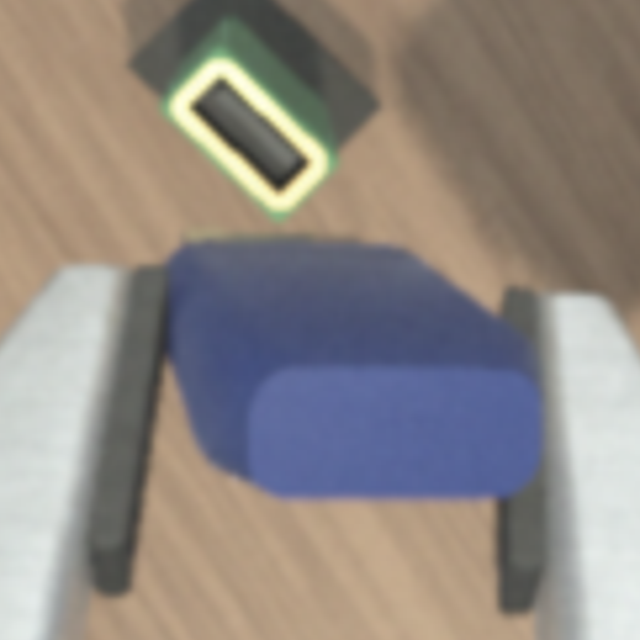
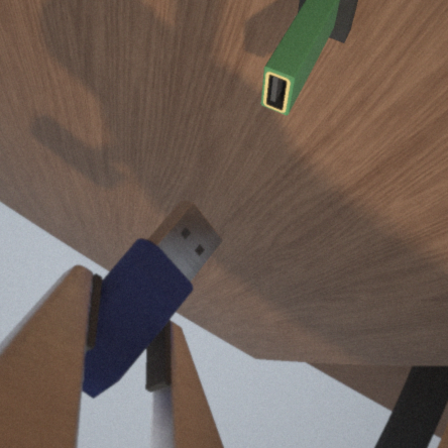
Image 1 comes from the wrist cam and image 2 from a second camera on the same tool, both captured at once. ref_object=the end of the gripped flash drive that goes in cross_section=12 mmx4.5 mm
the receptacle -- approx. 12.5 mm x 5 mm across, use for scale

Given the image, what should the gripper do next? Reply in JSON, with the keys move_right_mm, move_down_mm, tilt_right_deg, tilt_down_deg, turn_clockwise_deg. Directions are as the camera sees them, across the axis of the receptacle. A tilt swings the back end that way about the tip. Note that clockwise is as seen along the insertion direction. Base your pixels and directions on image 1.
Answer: {"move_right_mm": -1.7, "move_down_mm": -3.1, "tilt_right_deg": -7, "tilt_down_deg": 3, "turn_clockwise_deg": 41}
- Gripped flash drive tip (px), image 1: (268, 265)
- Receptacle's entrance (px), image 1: (250, 135)
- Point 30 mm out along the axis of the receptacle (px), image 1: (245, 191)
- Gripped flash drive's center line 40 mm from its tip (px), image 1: (385, 417)
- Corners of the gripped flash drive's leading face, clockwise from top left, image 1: (179, 229), (358, 234), (354, 301), (175, 297)
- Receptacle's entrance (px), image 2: (276, 93)
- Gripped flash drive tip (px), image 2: (202, 220)
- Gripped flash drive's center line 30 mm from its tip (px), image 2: (110, 331)
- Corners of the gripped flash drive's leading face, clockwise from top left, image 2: (180, 199), (193, 201), (223, 240), (210, 237)
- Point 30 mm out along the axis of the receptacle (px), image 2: (223, 183)
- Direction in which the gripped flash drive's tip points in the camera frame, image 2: [0.62, -0.73, 0.27]
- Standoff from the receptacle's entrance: 0.0415 m
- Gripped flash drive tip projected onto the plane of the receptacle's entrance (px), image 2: (280, 86)
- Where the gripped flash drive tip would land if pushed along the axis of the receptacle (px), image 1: (268, 168)

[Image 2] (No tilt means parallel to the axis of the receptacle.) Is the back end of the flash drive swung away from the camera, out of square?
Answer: No

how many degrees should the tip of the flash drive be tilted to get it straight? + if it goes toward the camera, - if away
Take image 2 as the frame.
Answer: +2°

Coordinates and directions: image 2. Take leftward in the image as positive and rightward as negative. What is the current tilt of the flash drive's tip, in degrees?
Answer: -8°

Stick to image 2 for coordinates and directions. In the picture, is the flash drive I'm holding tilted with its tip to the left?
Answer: No
